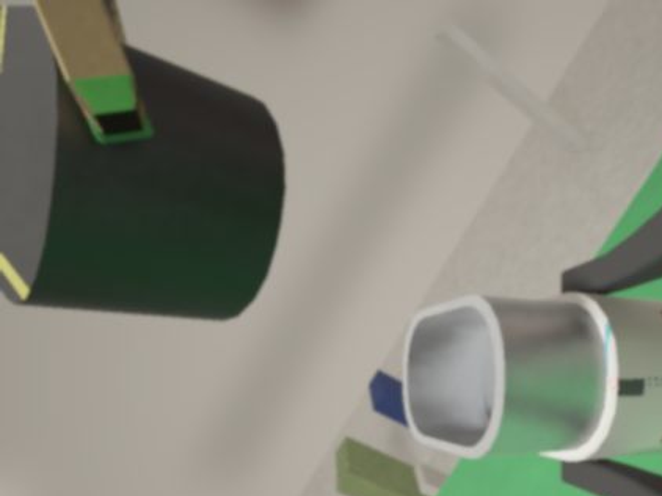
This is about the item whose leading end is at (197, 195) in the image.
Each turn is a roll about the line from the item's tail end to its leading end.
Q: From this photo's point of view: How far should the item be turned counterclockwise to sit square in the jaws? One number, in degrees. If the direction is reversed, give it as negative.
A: 22
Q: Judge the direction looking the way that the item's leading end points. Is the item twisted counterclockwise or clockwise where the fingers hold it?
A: Clockwise
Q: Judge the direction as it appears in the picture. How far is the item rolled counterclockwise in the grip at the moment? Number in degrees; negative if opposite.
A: -22
